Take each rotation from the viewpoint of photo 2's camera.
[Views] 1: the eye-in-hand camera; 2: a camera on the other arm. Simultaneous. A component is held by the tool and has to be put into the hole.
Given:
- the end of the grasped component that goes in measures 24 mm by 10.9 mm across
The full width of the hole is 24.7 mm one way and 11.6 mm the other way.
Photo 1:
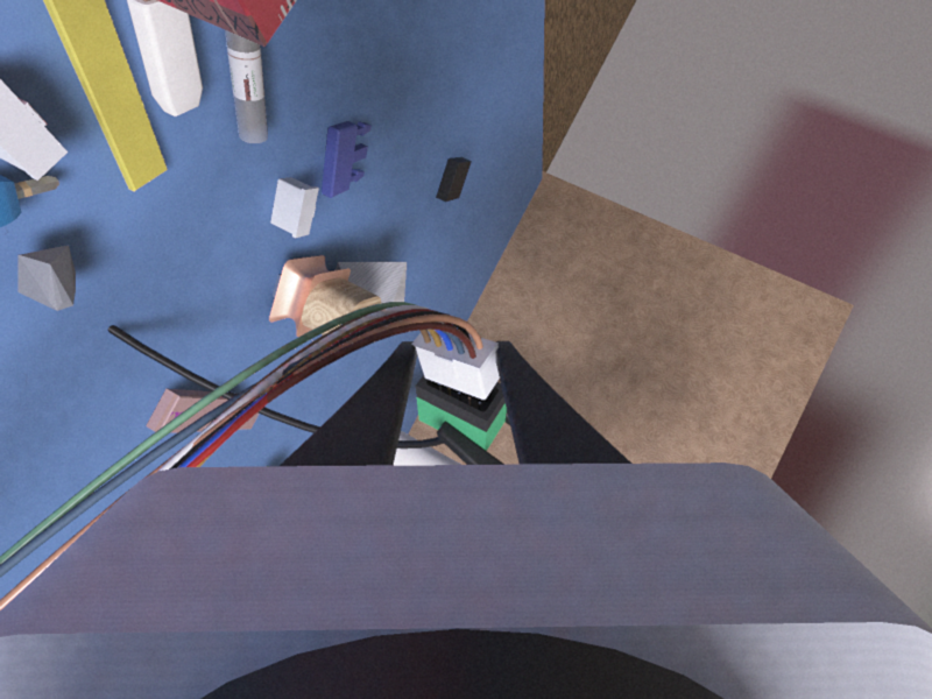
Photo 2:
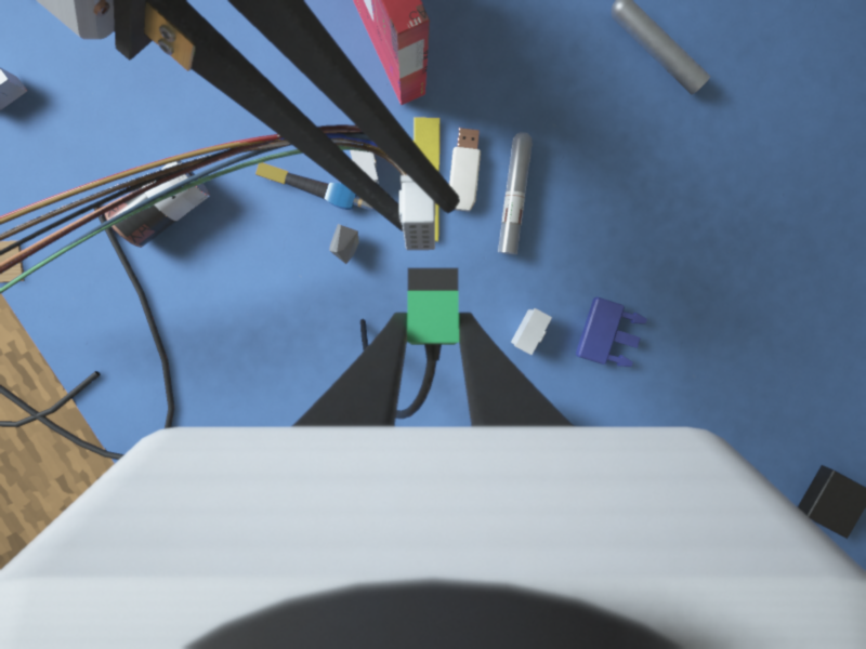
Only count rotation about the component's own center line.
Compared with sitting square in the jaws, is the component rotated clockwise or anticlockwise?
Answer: Anticlockwise
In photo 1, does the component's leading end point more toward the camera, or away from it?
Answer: Away
